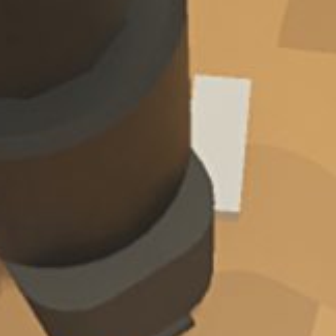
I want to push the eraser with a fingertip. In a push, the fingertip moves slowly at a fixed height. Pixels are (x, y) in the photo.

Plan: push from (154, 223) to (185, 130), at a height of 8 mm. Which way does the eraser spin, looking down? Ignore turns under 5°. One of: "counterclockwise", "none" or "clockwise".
none
